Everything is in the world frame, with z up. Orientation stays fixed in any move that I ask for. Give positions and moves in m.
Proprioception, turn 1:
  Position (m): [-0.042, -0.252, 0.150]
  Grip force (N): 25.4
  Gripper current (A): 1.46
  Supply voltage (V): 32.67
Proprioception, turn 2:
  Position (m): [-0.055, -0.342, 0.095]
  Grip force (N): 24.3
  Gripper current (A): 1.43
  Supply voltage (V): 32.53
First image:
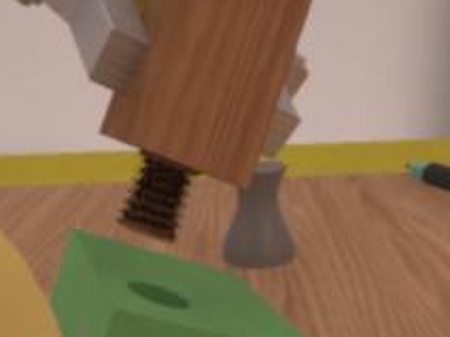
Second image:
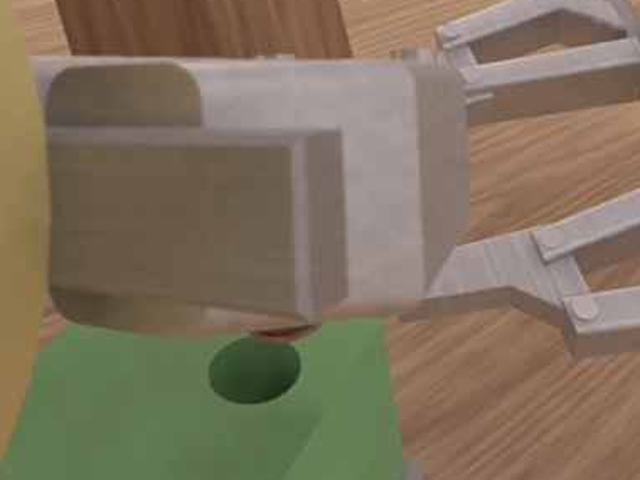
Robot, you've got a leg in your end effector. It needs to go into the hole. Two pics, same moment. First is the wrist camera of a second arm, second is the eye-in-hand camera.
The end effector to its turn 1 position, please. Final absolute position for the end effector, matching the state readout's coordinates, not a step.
[-0.042, -0.252, 0.150]

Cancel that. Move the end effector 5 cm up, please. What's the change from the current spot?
[0.000, 0.000, 0.050]

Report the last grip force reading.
24.3 N
